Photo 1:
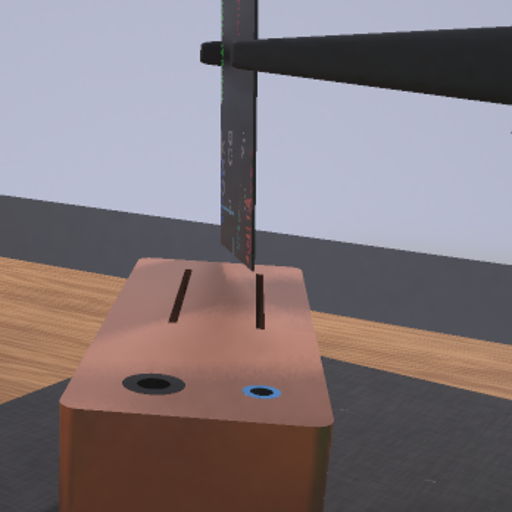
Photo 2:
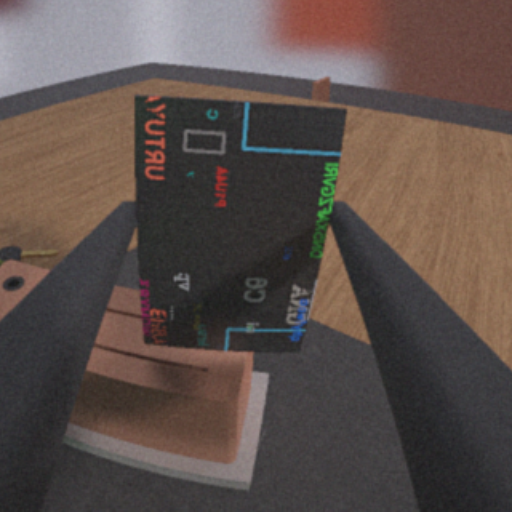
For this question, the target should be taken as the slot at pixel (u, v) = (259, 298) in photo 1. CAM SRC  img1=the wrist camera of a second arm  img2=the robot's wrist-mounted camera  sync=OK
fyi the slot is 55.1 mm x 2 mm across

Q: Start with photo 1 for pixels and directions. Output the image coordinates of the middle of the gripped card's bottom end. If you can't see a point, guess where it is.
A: (236, 256)
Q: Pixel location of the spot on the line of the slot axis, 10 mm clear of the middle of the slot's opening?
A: (263, 258)
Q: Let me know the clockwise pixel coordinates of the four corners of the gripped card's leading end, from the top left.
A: (221, 244), (224, 244), (253, 270), (250, 270)
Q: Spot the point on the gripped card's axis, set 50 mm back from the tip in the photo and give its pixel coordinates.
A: (237, 65)
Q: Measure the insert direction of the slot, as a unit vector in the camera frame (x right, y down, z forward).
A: [-0.05, 0.94, 0.35]
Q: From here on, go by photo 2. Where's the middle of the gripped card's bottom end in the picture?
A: (222, 350)
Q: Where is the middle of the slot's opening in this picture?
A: (132, 354)
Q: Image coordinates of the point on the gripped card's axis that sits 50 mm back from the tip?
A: (232, 228)
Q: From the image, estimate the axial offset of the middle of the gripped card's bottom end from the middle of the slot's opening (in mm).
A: 4 mm
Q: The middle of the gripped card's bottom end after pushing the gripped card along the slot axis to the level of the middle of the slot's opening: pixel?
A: (222, 357)
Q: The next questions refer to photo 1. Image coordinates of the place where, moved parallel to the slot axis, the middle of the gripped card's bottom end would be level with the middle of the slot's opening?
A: (235, 269)
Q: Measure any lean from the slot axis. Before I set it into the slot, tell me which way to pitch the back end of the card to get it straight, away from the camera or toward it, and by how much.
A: Toward the camera by 3°
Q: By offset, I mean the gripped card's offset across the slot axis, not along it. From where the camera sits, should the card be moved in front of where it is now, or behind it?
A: in front
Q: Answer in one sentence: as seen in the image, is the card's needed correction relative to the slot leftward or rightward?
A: Its needed correction is rightward.
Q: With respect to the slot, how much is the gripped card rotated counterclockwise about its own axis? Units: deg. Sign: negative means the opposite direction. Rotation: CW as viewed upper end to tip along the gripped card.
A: +10
